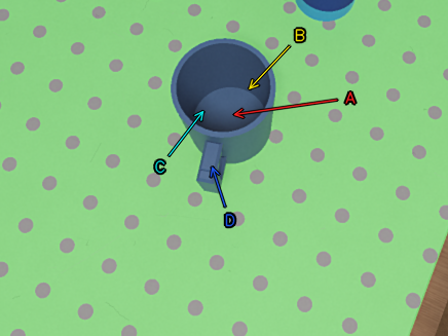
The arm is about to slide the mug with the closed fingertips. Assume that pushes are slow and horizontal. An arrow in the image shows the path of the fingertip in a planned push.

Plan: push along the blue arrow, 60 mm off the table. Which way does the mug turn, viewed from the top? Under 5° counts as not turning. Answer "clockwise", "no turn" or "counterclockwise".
clockwise
